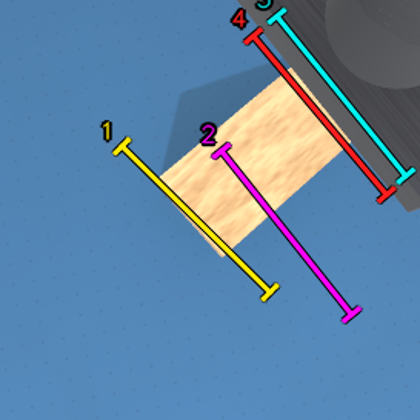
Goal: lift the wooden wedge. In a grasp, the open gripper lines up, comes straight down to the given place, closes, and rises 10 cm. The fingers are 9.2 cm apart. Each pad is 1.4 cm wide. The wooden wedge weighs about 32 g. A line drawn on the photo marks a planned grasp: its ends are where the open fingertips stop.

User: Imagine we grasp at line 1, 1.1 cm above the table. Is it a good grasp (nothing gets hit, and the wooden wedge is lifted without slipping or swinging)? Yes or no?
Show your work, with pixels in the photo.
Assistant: Open fingertips: (121, 146) and (270, 292)
Way in: clear.
The fingers overlap it by 1.5 cm from their tips.
Width at the pads: 4.3 cm
Once gripped, the pads press on it head-on.
Weight: about 32 g
Center of mass: (242, 173), 2.9 cm horizontally from the middle of where it's gripped
The pads can hold that.
Answer: Yes
